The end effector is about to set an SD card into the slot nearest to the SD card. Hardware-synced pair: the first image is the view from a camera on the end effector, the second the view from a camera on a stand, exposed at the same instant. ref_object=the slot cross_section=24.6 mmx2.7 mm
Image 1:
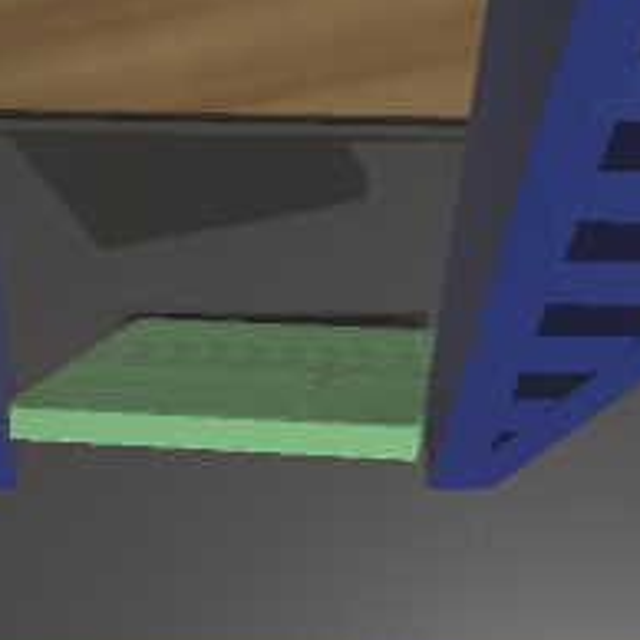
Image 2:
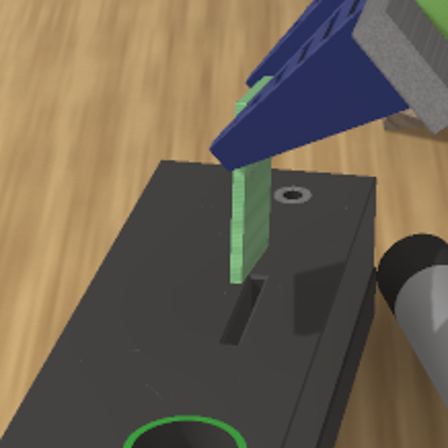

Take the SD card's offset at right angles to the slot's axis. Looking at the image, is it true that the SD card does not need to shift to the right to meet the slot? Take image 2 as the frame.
Yes
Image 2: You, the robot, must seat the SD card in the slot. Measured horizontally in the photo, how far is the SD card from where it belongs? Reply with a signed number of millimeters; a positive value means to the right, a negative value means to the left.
+1.1 mm
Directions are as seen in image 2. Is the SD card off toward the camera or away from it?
toward
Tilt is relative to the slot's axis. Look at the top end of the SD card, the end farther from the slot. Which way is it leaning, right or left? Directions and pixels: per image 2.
Right
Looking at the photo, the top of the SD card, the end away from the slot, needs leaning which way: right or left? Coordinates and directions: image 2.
left
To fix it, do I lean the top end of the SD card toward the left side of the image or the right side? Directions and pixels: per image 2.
Left side
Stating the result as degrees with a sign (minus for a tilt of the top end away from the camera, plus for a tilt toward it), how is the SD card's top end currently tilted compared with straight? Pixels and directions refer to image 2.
-12°
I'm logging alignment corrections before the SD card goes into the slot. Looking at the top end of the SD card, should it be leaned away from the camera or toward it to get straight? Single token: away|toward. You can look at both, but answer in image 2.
toward
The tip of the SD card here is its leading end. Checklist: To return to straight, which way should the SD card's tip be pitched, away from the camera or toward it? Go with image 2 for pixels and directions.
The tip should be pitched 12° away from the camera.
